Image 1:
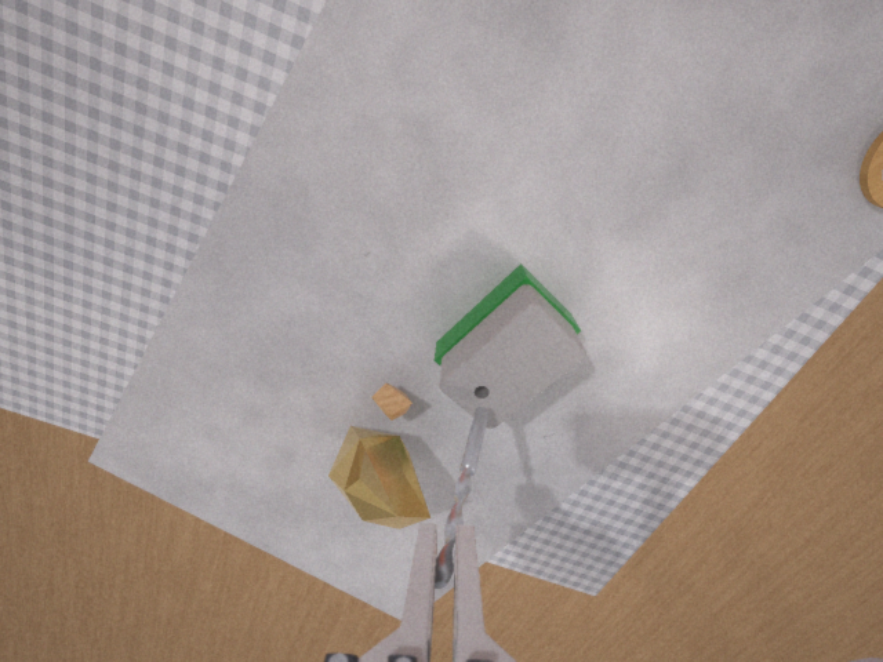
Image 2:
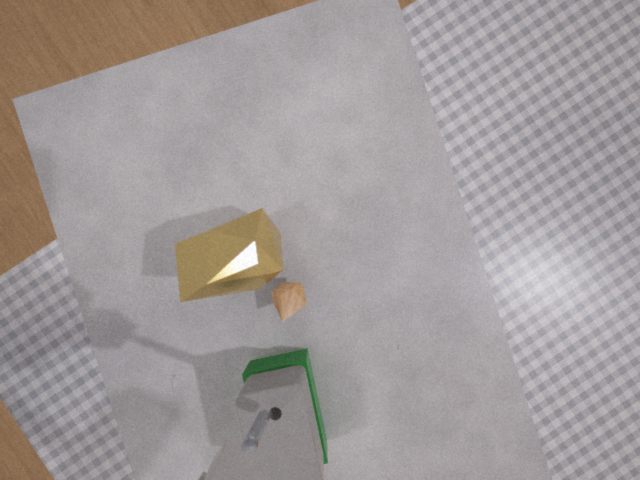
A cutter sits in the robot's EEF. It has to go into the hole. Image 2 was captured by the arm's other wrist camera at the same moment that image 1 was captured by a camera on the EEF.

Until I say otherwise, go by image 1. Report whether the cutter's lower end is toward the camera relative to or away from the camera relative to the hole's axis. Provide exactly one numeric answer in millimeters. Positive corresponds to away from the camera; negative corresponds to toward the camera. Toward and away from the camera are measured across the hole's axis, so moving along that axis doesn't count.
+5
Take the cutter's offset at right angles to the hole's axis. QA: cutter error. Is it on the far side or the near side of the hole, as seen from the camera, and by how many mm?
Far side, 5 mm
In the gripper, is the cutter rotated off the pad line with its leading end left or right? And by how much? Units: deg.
Right, 11°
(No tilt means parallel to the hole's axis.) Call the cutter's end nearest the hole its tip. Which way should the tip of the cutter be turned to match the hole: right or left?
Left
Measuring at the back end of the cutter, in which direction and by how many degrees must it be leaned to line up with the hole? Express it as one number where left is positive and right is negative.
-12°
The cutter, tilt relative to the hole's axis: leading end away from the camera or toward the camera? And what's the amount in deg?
Toward, 5°
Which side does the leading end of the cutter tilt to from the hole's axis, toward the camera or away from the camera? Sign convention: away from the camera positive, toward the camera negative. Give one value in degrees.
-5
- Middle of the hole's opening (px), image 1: [481, 392]
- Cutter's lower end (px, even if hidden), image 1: [482, 411]
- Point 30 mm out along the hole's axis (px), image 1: [484, 434]
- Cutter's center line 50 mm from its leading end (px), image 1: [459, 505]
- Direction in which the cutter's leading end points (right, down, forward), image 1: [0.24, -0.51, 0.82]
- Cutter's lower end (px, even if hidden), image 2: [264, 415]
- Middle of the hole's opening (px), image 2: [275, 413]
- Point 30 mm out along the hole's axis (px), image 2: [264, 453]
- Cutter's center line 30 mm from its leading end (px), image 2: [252, 440]
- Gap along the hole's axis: 7 mm
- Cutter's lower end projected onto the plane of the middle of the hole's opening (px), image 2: [266, 408]
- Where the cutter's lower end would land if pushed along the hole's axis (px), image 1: [481, 401]
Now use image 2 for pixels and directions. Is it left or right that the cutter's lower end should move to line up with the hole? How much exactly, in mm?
Right, 5 mm
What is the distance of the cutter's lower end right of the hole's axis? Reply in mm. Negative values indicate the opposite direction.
-5
